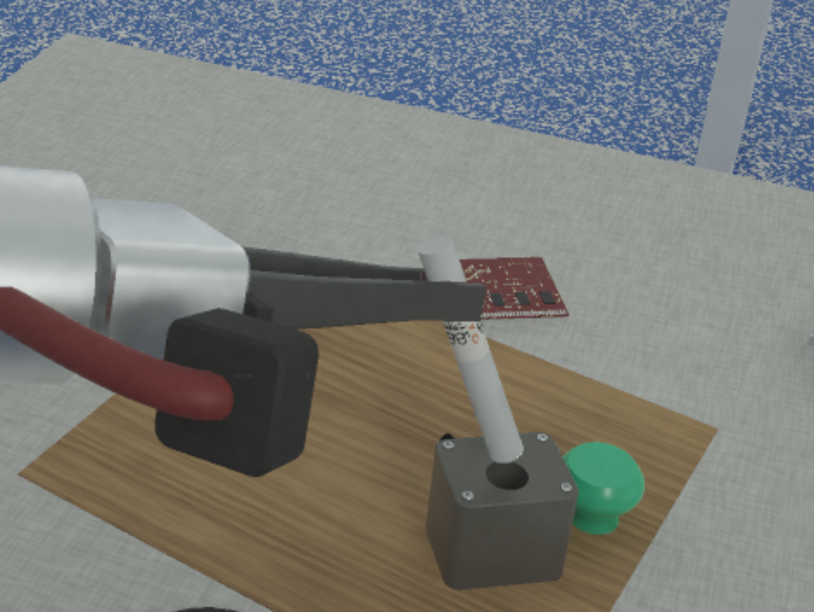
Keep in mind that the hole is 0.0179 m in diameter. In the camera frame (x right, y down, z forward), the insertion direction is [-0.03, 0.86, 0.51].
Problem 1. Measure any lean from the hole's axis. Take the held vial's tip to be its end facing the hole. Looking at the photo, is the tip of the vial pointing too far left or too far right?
It's pointing too far right.
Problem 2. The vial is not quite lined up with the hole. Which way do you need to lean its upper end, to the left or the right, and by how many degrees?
To the right, 23°
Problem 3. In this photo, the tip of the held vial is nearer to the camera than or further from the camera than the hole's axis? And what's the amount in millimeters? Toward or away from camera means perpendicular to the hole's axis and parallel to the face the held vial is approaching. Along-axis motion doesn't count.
0.7 mm nearer
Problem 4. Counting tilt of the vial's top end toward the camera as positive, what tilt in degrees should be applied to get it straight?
4°
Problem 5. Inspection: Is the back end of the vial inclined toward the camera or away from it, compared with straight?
The back end is inclined 4° away from the camera.
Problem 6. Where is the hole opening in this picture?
(507,475)
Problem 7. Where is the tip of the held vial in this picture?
(507,454)
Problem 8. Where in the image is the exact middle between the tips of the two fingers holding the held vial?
(467,295)
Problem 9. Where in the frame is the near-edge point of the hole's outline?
(504,489)
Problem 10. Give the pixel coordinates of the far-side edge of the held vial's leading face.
(509,444)
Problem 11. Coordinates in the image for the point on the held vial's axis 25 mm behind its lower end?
(489,403)
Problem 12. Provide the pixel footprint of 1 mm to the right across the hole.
2.5
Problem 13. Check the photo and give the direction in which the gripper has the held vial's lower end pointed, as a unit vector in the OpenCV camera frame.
[0.34, 0.88, 0.34]
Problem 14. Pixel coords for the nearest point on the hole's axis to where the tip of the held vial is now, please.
(510,453)
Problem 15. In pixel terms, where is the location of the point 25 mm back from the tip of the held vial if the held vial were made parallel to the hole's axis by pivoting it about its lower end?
(514,406)
